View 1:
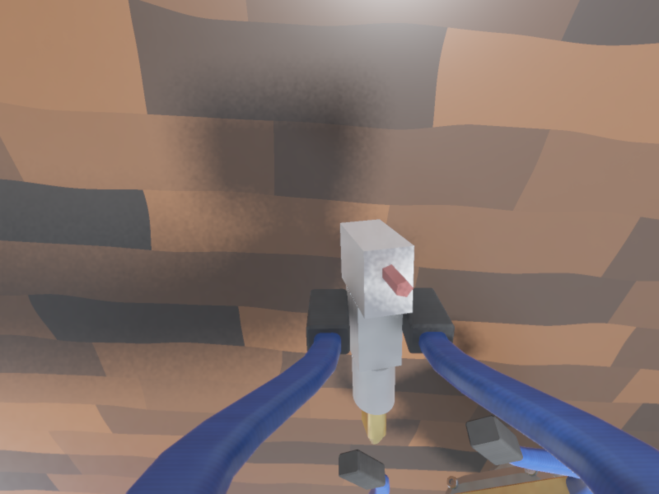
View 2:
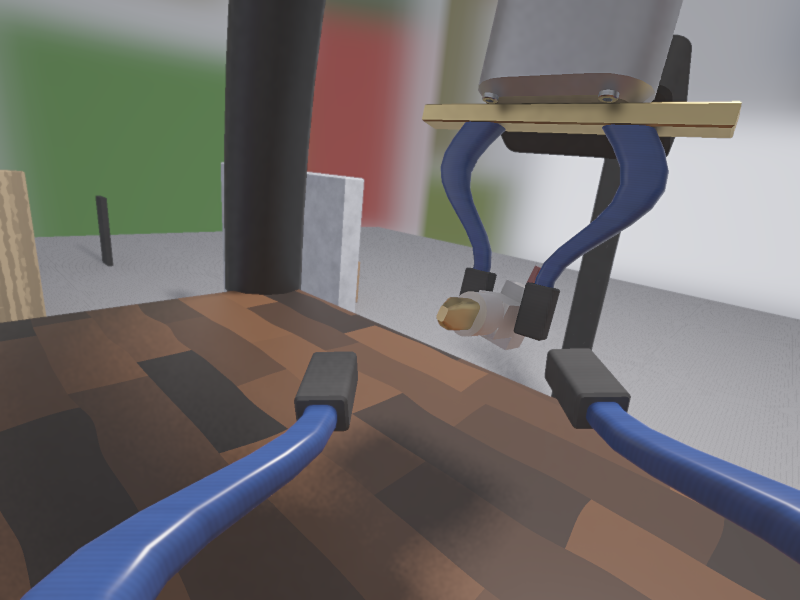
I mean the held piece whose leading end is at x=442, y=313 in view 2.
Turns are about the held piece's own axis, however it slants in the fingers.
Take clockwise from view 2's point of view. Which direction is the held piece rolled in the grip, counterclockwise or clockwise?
clockwise

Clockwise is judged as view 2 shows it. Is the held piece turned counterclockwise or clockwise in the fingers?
clockwise

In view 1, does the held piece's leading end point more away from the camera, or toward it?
away
